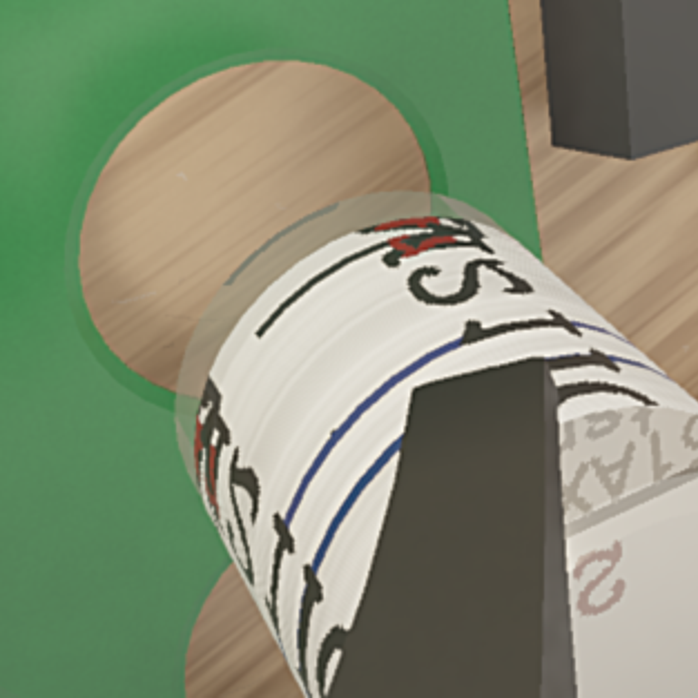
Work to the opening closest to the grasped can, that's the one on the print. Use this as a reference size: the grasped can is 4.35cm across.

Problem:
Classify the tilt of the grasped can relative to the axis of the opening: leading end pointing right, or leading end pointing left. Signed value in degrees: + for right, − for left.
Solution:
-1
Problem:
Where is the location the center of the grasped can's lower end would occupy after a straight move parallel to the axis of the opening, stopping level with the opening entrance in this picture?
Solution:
[270, 253]
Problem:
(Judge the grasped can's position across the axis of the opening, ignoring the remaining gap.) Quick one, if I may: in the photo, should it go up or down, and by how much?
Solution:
Up, 2.2 mm
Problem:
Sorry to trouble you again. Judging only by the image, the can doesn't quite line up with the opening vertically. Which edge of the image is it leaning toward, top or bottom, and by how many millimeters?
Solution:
Bottom, 2.2 mm
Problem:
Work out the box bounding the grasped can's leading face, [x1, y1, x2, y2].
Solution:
[188, 200, 516, 516]
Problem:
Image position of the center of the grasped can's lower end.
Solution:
[361, 362]
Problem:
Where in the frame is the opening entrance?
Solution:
[268, 238]
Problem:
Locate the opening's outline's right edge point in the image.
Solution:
[435, 204]
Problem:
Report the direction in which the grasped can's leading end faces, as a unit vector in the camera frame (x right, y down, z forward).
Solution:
[-0.49, -0.30, 0.82]
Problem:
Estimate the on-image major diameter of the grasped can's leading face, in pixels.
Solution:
359 px
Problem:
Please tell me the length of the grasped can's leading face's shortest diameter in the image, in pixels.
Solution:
277 px
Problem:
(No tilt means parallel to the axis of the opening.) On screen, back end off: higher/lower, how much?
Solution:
Lower, 3°
